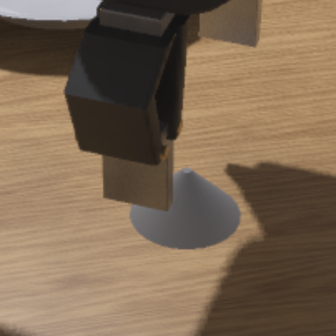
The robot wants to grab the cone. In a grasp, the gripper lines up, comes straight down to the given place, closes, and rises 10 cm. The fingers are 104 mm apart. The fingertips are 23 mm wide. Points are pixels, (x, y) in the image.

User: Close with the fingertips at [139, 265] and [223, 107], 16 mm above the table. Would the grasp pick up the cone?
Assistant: No.
